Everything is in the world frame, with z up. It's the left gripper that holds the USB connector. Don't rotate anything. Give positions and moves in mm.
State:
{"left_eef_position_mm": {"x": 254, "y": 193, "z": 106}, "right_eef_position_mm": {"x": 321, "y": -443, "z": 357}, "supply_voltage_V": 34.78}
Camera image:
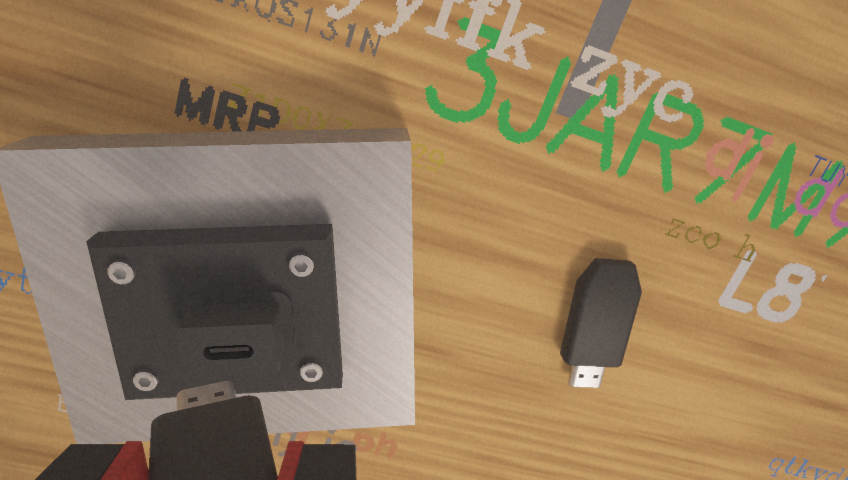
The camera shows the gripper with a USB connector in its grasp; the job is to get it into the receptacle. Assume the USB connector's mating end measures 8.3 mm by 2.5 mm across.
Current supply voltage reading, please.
34.78 V
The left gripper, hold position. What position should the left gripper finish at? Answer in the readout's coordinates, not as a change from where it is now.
{"x": 254, "y": 193, "z": 106}
